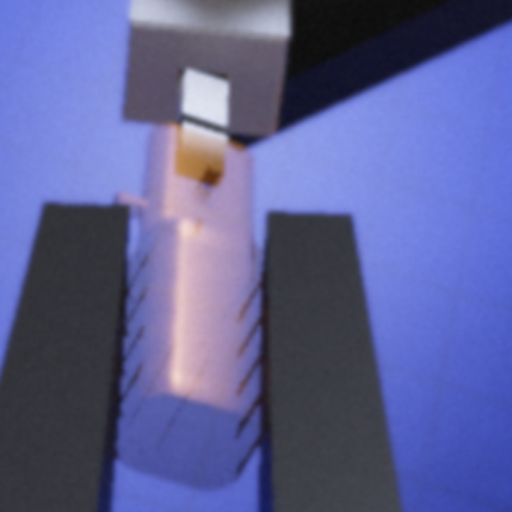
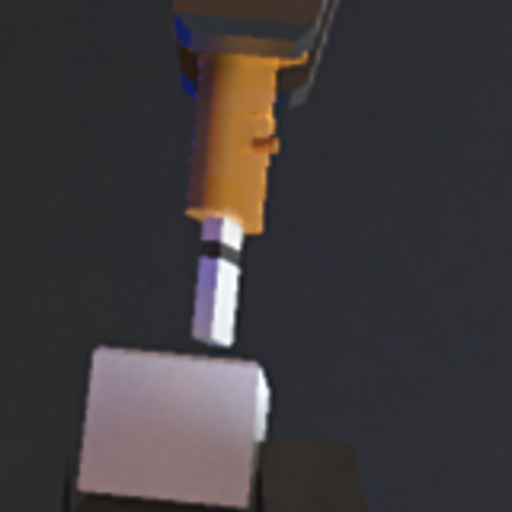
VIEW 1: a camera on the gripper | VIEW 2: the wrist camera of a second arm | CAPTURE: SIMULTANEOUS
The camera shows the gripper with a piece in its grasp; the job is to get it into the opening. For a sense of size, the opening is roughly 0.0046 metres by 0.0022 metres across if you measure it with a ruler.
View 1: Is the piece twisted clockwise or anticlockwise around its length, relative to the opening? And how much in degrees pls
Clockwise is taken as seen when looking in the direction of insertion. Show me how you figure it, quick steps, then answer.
Across its leading end, its midline runs from (182, 74) to (224, 88)
Matched to the opening, that would run from (181, 79) to (225, 83)
So it's rolled about 17° clockwise
Final answer: 17° clockwise

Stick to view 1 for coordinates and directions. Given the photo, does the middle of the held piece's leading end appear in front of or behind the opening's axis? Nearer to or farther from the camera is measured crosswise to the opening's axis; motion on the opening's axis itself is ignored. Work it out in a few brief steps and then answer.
View 1: leading end at (203, 81), opening at (203, 82)
View 2: leading end at (211, 341), opening at (185, 367)
Let g be the gap along the axis, d the offset away from view 1's camera, and s the offset to the right in view 1
s ≈ 0.0 mm
In view 1 it looks 0.0 mm out along the axis: 0.64 g + 0.77 d = 0.0
In view 2 it looks 2.1 mm out along the axis: 0.99 g - 0.01 d + 0.12 s = 2.1
Solving: g = 2.1 mm, d = -1.7 mm
Final answer: in front

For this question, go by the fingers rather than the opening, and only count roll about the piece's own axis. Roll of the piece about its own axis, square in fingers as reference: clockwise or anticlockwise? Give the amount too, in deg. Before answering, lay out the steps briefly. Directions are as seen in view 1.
Across its leading end, its midline runs from (182, 74) to (224, 88)
Square in the fingers, that would run from (181, 80) to (225, 82)
So it's rolled about 20° clockwise
Final answer: 20° clockwise

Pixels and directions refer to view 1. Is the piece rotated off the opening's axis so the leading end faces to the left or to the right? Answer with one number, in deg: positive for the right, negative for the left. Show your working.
Leading end at (203, 81)
30 mm back along its center line: (192, 336)
If it were straight, that would be at (183, 336)
The difference has a component of 8.8 px to the right
At about 13.09 px/mm, that's 8.8 / 13.09 = 0.7 mm
Its rear end leans asin(0.7 / 30) = 1° that way, so its leading end points to the left
Final answer: -1

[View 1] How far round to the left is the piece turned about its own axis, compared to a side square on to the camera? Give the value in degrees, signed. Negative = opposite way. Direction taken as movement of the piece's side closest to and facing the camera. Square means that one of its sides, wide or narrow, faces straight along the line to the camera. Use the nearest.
-20

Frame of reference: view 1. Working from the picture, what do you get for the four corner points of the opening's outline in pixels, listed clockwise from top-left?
(179, 70), (229, 75), (226, 93), (177, 88)

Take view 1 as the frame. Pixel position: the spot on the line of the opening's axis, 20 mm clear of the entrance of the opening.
(190, 239)

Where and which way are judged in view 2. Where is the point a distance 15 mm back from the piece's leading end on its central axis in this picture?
(230, 146)

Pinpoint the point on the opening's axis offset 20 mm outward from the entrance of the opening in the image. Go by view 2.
(211, 110)

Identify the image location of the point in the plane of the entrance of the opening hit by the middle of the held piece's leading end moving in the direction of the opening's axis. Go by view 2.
(208, 369)

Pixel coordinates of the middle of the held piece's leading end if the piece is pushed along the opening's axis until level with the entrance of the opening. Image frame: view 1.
(204, 66)

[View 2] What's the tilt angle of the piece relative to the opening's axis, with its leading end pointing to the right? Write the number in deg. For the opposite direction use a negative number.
0
